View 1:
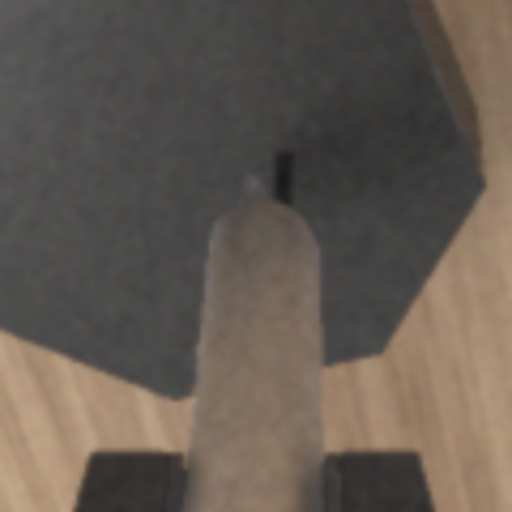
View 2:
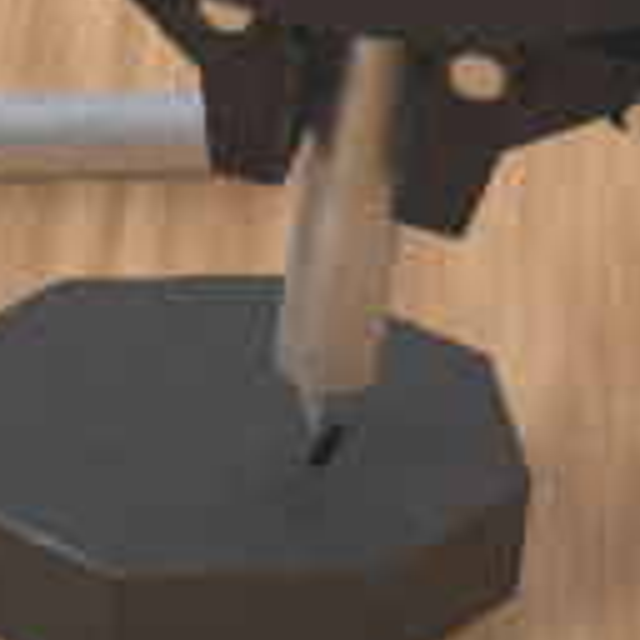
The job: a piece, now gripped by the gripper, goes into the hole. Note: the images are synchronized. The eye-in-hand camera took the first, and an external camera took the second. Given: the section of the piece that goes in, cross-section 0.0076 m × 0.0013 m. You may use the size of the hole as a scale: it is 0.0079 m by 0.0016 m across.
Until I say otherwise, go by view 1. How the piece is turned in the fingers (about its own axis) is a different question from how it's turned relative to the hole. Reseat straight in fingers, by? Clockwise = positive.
+27.2°

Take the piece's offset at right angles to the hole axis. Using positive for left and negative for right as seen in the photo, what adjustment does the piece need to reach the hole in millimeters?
-1.5 mm

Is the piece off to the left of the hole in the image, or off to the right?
It's off to the left.

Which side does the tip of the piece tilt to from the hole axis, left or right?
left

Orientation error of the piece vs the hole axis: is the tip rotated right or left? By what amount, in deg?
left, 4.2°

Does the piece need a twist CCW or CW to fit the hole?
It needs a 27.1° twist CW.

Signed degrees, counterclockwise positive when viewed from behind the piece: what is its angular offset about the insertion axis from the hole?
+27.1

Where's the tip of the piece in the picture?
(266, 202)

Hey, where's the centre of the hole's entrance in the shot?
(284, 188)

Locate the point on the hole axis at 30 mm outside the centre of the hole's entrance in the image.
(249, 461)

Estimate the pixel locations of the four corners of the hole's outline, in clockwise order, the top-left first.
(276, 154), (293, 155), (292, 222), (275, 220)

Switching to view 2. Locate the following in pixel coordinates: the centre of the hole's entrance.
(326, 445)

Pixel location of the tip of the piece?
(314, 418)

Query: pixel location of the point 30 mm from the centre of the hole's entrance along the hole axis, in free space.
(354, 154)

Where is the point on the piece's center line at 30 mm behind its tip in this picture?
(365, 130)

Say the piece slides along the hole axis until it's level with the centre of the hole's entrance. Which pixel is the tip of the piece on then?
(311, 441)

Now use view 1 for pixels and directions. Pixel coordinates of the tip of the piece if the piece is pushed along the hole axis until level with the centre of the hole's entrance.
(269, 185)

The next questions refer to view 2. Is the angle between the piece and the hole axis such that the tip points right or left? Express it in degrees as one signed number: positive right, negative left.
-4.0
